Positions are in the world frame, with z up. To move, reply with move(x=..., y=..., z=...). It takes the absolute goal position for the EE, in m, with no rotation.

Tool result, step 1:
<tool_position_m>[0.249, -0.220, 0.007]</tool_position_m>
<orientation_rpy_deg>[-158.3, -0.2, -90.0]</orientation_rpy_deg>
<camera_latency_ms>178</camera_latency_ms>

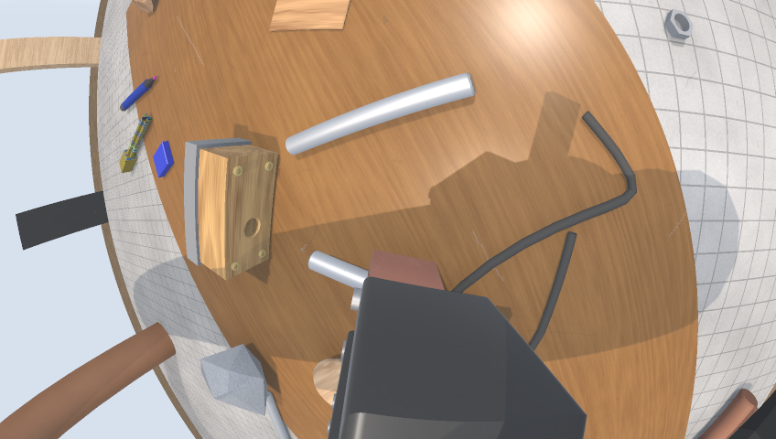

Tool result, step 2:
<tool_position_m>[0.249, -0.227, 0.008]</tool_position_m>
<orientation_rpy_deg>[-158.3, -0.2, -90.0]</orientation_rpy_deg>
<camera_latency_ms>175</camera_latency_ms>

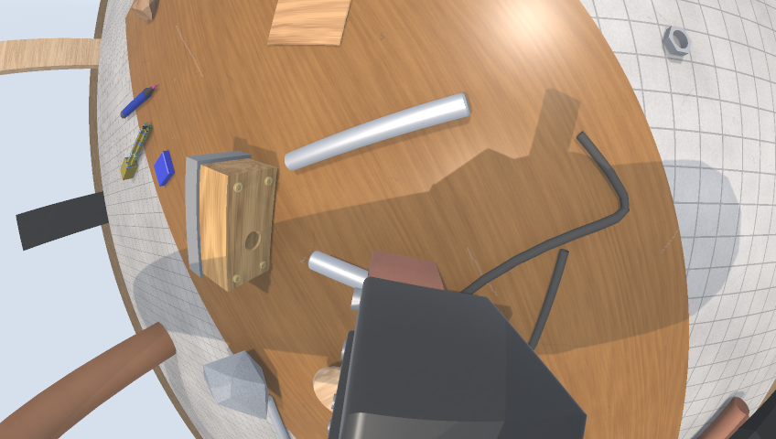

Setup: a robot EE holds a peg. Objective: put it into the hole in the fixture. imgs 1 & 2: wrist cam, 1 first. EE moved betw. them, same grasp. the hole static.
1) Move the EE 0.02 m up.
move(x=0.249, y=-0.227, z=0.028)
